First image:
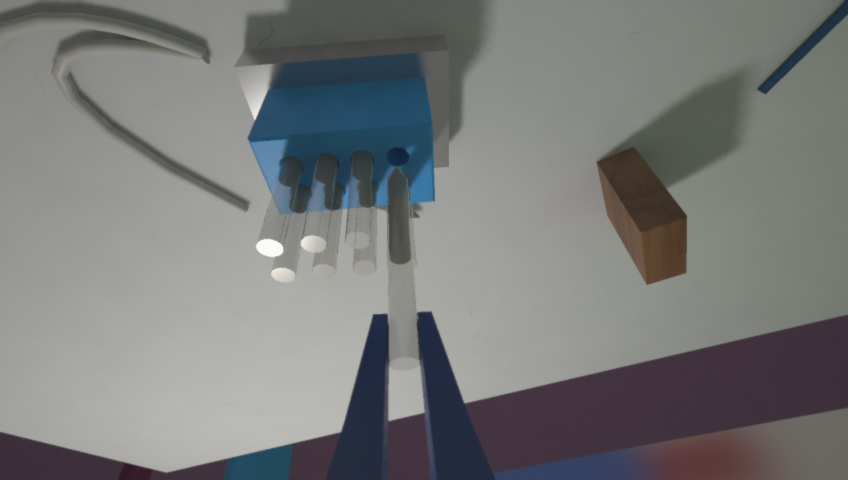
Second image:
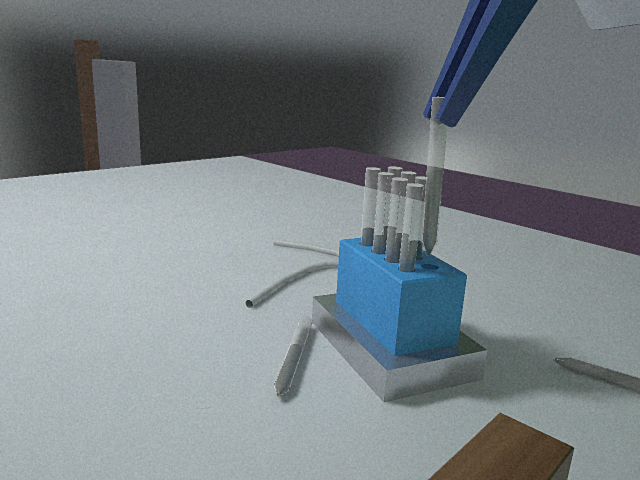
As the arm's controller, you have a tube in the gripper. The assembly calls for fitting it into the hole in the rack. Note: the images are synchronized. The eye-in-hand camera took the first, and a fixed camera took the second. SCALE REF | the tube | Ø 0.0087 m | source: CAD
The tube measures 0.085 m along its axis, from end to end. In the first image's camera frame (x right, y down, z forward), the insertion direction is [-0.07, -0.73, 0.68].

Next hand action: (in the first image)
Swing the tube's back end 2.0° towards the camera, pivoting on its tip. Move the tube 0.7 mm right and 1.3 mm towards the camera. Then push it straight in.
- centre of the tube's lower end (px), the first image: [396, 168]
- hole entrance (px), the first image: [397, 157]
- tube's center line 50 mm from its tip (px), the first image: [400, 262]
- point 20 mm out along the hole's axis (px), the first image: [399, 187]
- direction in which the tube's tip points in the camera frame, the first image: [-0.07, -0.75, 0.66]
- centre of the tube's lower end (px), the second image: [428, 255]
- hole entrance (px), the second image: [429, 266]
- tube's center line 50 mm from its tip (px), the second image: [435, 166]
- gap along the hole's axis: 6.2 mm
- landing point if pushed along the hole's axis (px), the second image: [427, 266]
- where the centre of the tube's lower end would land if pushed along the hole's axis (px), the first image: [396, 159]
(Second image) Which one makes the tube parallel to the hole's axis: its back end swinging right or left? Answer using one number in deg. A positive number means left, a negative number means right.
-1.7
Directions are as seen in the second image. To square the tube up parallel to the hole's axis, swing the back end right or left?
right
